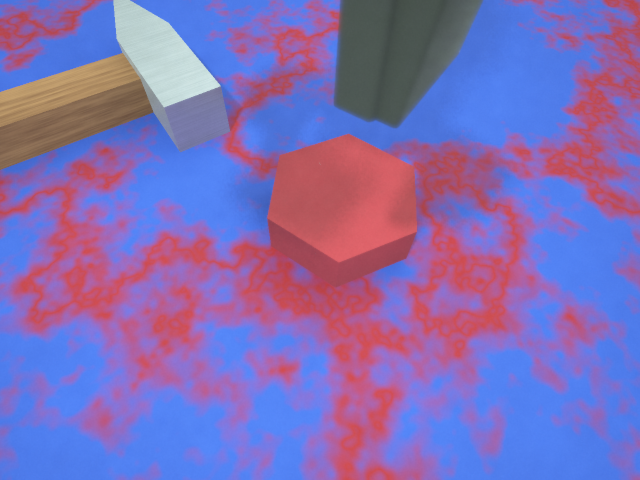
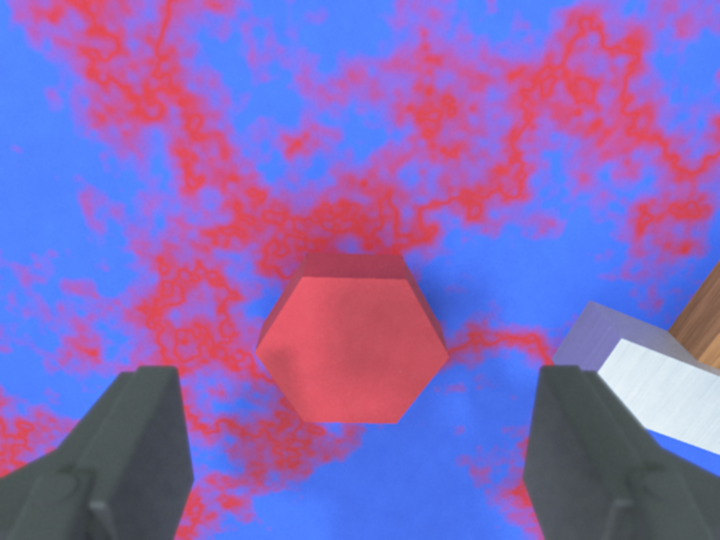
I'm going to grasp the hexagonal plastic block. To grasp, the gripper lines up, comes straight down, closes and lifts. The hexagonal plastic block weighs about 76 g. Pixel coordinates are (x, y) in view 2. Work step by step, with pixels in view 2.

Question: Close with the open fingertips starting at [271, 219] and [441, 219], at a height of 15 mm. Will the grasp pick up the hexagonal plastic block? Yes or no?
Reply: Way in: clear.
Between the pads: nothing. They close 8 mm to the side of it.
Answer: No
